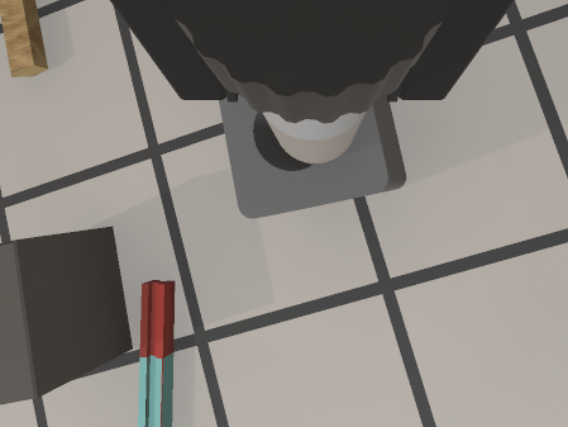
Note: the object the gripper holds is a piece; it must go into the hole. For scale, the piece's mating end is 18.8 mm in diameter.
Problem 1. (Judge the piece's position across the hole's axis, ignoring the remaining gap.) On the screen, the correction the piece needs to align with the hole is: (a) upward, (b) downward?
(b) downward
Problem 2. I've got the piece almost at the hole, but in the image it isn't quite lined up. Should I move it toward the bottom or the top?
bottom
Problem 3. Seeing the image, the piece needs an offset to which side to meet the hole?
The left
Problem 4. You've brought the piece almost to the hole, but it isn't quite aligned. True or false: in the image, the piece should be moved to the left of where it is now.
True
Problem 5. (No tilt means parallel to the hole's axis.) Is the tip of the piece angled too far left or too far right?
Too far left
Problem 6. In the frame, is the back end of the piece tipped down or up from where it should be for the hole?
up
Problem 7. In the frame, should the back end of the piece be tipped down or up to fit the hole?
down
